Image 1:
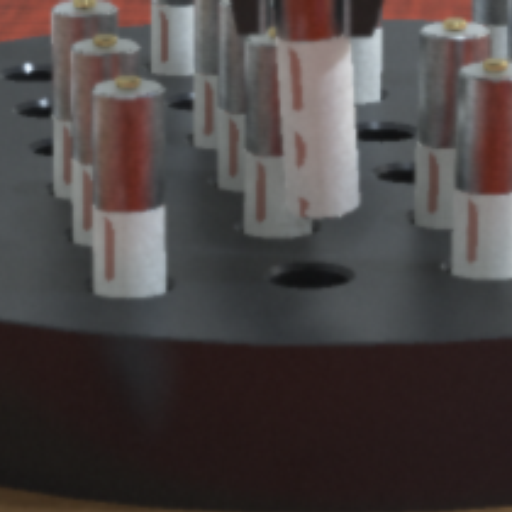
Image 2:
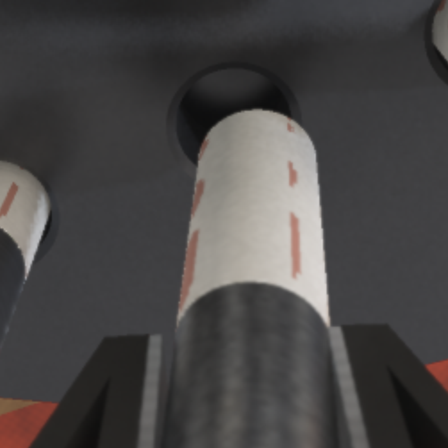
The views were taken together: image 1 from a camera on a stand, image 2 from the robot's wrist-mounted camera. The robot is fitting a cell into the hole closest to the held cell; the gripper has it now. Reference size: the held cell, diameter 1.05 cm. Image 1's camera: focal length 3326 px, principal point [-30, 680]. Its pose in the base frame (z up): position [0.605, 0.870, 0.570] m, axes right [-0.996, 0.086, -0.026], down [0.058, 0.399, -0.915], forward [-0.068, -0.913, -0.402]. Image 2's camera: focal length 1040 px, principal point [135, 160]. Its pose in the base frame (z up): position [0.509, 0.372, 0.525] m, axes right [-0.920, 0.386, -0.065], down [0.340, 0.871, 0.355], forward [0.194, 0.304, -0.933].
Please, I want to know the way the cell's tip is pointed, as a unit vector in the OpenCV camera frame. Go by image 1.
[0.11, 0.86, 0.49]
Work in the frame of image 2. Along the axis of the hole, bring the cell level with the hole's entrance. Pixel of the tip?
[252, 123]
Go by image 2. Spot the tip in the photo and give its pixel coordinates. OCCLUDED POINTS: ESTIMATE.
[257, 160]
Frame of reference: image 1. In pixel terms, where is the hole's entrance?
[309, 275]
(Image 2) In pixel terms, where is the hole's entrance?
[233, 127]
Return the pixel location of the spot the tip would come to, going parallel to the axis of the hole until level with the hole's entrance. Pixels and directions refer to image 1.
[322, 275]
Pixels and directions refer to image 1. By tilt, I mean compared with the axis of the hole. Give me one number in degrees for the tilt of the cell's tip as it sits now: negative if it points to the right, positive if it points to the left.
-4°
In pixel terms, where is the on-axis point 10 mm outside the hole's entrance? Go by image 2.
[236, 163]
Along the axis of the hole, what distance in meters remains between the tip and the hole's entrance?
0.0104 m
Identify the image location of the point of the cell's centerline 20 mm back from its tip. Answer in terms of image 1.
[315, 75]
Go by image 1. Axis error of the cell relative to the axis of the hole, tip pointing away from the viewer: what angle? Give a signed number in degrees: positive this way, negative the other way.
6
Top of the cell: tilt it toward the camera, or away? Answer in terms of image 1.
Away
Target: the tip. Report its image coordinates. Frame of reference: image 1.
[323, 206]
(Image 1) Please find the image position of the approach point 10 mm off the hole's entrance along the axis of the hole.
[310, 209]
